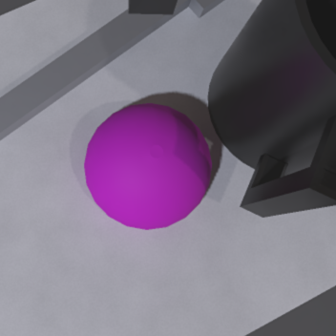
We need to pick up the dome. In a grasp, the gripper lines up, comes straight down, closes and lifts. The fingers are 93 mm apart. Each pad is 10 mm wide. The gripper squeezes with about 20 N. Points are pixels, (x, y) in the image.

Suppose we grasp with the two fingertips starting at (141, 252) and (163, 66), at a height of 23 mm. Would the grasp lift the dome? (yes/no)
no
